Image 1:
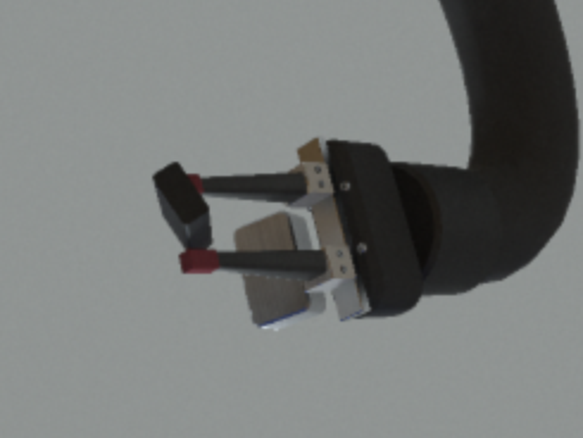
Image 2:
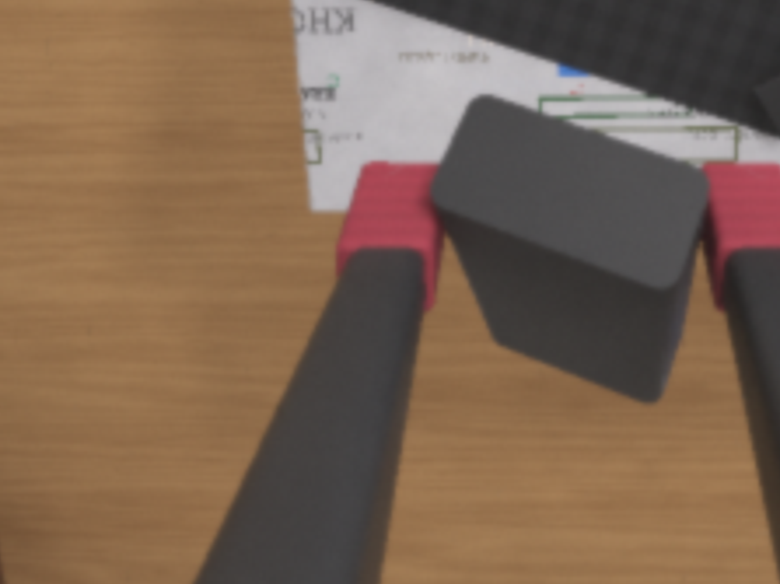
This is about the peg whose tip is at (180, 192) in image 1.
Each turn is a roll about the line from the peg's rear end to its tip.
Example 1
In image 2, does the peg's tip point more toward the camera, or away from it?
Away
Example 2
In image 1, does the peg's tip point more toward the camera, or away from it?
Toward
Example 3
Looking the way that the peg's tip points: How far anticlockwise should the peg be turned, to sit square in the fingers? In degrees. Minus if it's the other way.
+22
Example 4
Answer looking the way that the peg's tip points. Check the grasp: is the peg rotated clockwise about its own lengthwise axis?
Yes
